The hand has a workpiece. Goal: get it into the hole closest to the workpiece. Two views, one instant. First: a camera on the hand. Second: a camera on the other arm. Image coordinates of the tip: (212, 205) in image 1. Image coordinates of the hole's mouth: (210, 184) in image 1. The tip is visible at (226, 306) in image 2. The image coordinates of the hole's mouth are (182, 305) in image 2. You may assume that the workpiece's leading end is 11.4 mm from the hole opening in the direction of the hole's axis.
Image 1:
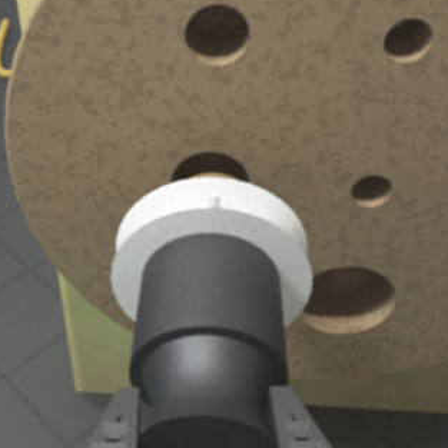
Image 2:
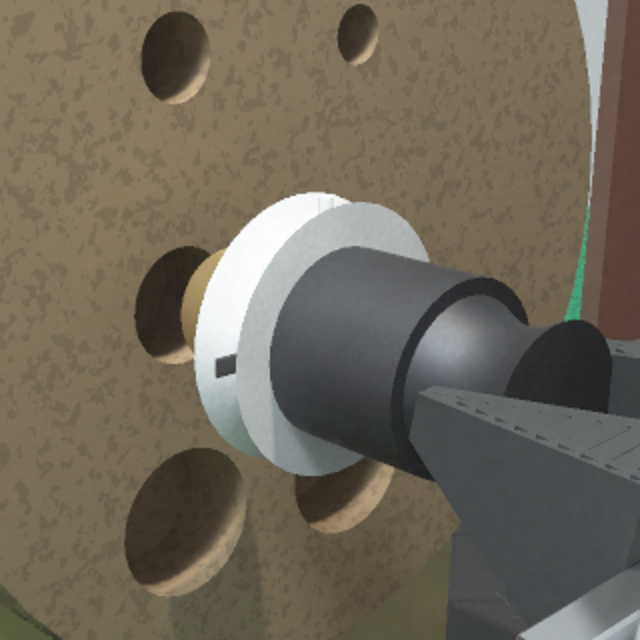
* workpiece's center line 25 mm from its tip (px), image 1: (210, 274)
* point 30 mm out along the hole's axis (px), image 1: (207, 262)
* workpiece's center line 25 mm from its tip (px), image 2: (328, 338)
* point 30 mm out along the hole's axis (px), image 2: (297, 343)
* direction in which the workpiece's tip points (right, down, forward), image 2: [-0.62, -0.30, 0.73]
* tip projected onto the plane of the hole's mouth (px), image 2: (184, 293)
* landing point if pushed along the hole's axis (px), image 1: (213, 178)
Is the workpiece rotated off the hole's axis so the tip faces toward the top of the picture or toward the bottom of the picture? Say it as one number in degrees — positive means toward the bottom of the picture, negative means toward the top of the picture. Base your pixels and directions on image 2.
0
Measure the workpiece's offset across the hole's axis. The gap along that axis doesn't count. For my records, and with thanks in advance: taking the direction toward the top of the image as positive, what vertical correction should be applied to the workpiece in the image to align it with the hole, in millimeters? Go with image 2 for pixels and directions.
-2.3 mm
